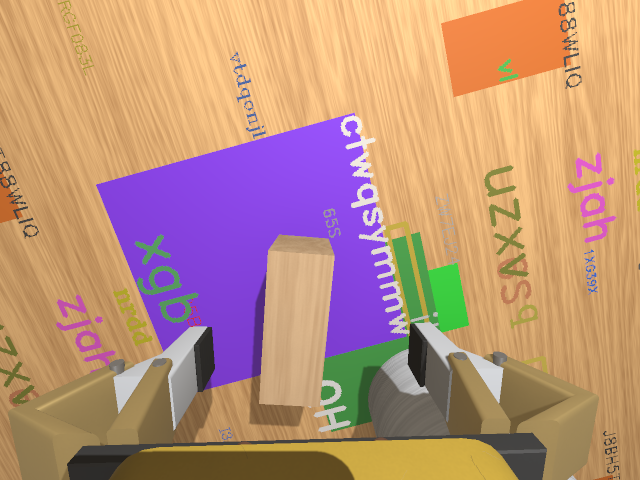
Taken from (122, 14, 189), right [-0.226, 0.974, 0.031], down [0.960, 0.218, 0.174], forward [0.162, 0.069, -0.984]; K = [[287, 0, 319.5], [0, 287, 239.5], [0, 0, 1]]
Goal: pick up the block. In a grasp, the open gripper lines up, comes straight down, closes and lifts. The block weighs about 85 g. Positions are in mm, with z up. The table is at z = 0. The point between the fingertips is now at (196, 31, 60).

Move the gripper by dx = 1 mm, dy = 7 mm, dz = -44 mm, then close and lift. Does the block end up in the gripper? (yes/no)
yes

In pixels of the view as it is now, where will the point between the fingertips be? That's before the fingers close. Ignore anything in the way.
(321, 312)
